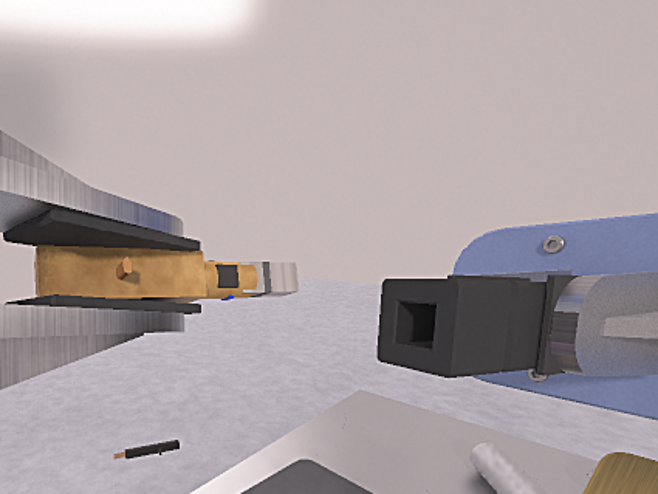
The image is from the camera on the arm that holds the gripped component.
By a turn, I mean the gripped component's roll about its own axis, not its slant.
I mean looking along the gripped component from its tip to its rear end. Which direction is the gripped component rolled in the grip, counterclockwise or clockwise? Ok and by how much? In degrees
Clockwise, 4 deg
